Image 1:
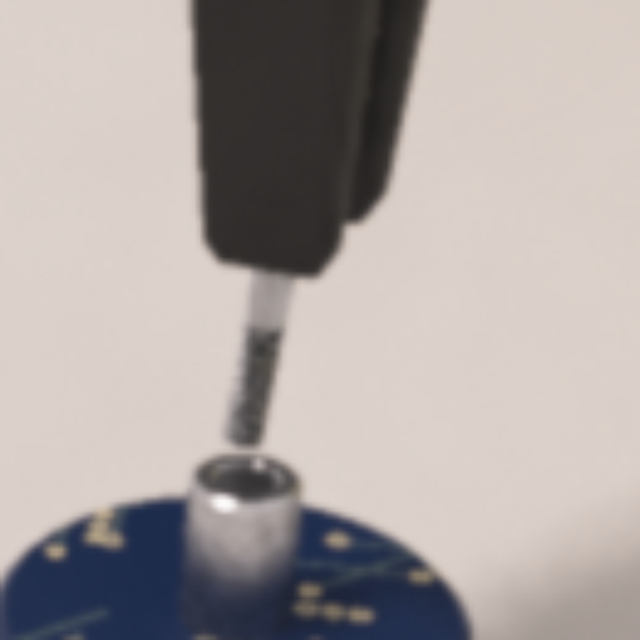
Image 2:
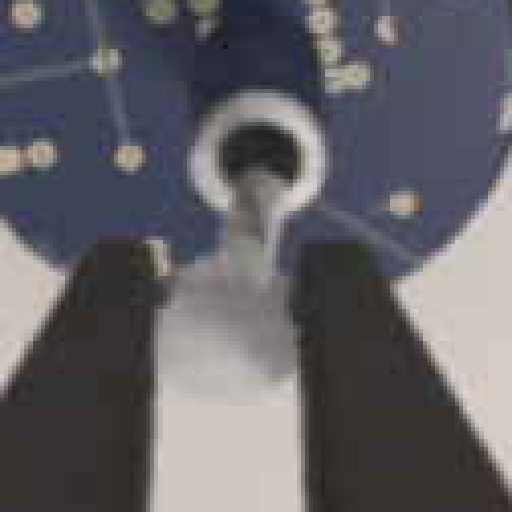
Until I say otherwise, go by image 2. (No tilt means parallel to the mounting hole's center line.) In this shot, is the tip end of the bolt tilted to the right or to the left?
It's tilted to the right.

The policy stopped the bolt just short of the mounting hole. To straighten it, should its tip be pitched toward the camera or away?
Its tip should be pitched toward the camera.

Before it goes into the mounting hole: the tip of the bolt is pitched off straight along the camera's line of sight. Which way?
Away from the lens
